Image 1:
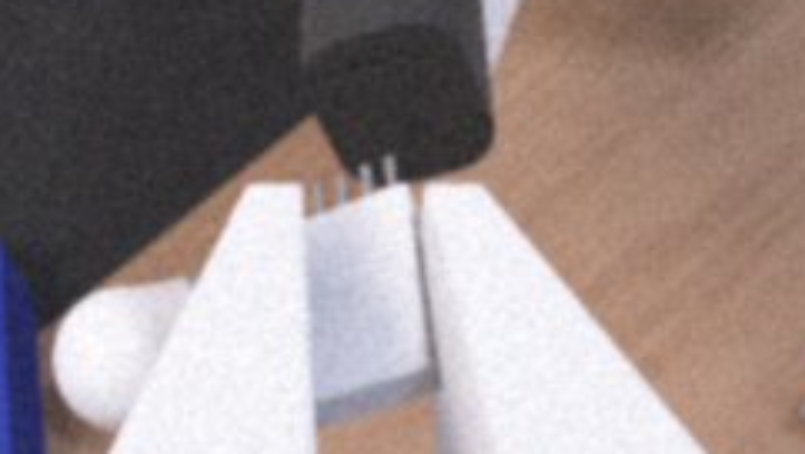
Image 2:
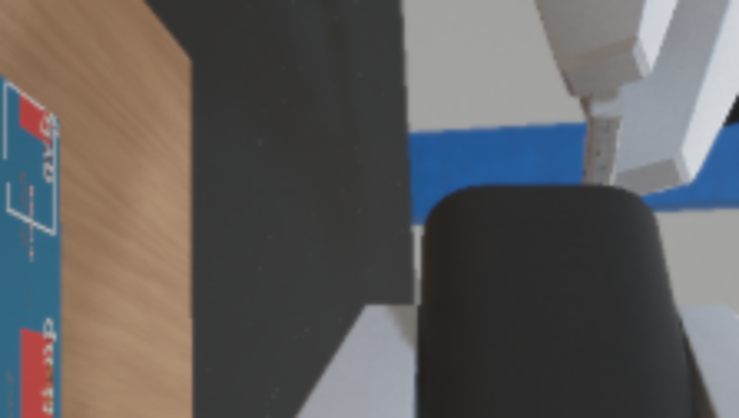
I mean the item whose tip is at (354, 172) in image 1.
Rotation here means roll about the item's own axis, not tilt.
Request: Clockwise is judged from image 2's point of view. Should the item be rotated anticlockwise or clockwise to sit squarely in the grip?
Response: anticlockwise
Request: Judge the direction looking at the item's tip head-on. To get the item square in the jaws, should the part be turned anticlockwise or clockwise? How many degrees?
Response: anticlockwise, 25 deg
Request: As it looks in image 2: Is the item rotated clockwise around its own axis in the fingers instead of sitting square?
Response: yes
